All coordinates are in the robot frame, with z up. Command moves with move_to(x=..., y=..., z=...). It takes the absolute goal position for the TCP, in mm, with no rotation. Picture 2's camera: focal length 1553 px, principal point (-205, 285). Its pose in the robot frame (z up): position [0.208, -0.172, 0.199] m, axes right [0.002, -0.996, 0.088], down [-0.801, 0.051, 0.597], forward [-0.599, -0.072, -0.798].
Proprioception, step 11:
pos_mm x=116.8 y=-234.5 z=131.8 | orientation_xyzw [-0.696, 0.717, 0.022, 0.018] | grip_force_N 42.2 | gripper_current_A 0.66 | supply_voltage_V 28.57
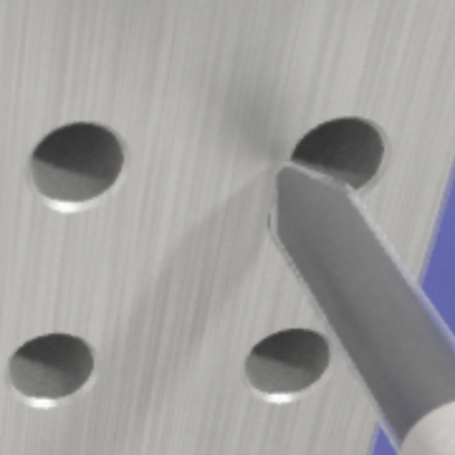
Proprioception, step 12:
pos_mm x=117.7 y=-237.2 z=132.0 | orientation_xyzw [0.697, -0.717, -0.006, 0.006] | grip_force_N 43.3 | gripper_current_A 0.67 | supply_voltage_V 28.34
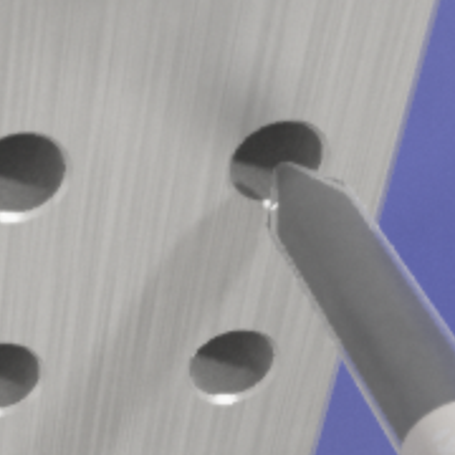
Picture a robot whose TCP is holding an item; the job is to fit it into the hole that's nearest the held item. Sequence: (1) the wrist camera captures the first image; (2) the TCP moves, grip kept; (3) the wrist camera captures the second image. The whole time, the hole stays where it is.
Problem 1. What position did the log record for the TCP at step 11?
x=116.8 y=-234.5 z=131.8
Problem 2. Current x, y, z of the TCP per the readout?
x=117.7 y=-237.2 z=132.0
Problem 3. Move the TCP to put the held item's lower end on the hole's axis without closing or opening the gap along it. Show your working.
Now at x=117.7 y=-237.2 z=132.0
Move by x=-0.3 y=0.0 z=0.0
x: 117.7 - 0.3 = 117.4
y: -237.2 + 0.0 = -237.2
z: 132.0 + 0.0 = 132.0
Final answer: move_to(x=117.4, y=-237.2, z=132.0)
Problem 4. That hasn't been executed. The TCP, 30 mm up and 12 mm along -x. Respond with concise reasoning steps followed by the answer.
Now at x=117.7 y=-237.2 z=132.0
Move by x=-12.0 y=0.0 z=30.0
x: 117.7 - 12.0 = 105.7
y: -237.2 + 0.0 = -237.2
z: 132.0 + 30.0 = 162.0
Final answer: move_to(x=105.7, y=-237.2, z=162.0)
